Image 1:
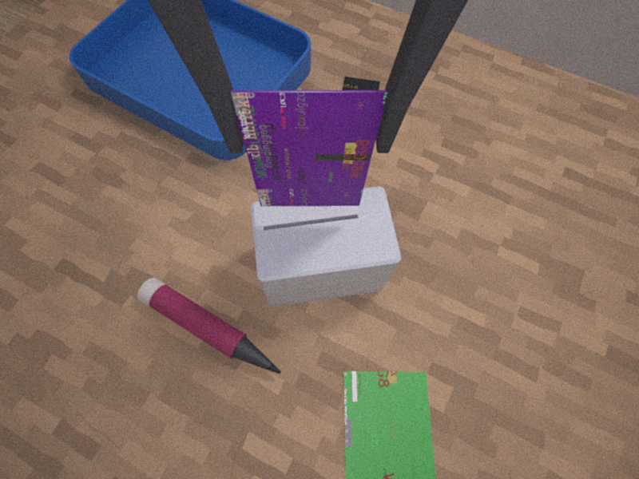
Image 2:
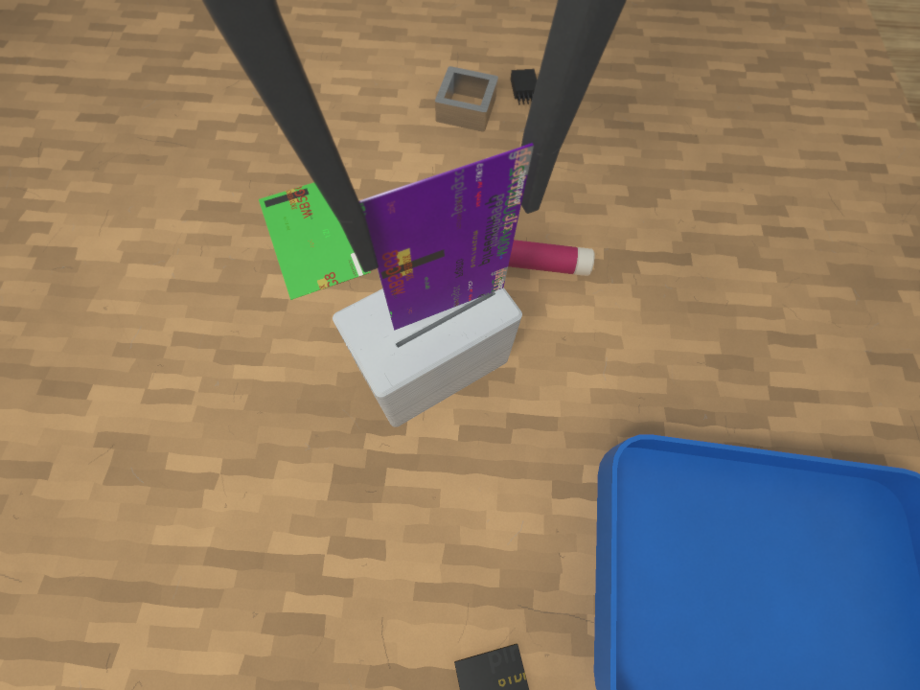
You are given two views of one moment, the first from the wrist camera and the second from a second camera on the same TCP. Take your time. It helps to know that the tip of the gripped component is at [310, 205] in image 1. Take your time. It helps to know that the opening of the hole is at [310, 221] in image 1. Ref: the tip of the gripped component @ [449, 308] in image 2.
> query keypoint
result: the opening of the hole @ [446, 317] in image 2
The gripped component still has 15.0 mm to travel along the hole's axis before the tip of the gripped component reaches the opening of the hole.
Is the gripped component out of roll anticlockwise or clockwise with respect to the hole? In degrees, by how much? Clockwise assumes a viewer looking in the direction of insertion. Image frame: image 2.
8° clockwise
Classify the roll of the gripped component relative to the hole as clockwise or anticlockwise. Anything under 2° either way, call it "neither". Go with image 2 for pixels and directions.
clockwise
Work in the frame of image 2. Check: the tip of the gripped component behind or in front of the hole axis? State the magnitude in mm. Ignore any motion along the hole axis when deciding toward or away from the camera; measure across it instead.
2.4 mm in front
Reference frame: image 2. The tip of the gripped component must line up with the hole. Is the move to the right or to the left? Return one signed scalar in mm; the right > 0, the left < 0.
-1.4
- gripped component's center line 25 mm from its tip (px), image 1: [310, 182]
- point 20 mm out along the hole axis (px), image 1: [310, 205]
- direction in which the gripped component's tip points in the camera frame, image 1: [-0.02, 0.38, 0.92]
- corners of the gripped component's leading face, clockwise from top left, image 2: [396, 327], [499, 287], [500, 289], [397, 329]
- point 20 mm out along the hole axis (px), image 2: [446, 298]
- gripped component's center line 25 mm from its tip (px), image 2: [449, 280]
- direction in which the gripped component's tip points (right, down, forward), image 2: [-0.02, 0.38, 0.92]
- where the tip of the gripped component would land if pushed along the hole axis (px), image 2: [449, 322]
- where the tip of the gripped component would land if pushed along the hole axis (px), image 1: [310, 217]
